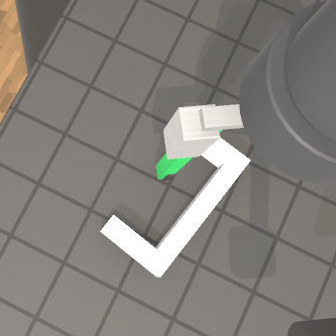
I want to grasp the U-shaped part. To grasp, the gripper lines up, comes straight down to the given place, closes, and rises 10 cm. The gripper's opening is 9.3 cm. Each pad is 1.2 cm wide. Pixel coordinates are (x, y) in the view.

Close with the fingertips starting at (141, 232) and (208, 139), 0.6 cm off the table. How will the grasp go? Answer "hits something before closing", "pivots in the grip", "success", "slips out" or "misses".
hits something before closing
